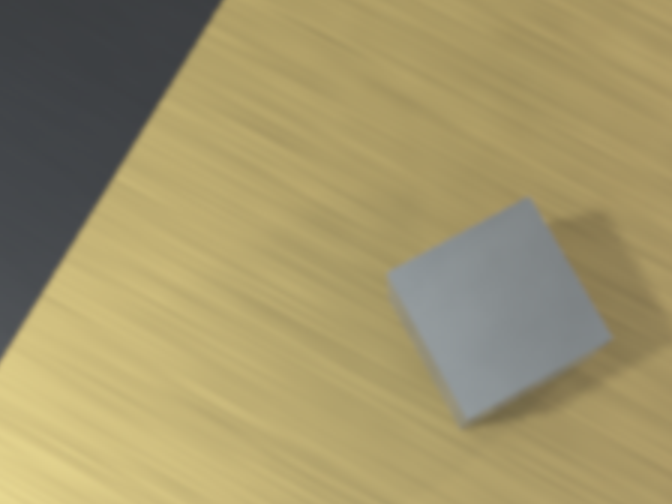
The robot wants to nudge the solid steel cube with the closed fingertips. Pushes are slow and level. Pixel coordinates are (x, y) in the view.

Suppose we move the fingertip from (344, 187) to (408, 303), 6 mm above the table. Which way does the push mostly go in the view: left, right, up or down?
down

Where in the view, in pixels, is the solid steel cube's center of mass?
(493, 317)

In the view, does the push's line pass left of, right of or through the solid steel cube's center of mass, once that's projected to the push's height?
Left of it

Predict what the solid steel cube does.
It slides, and turns counterclockwise by about 35° (seen from above).
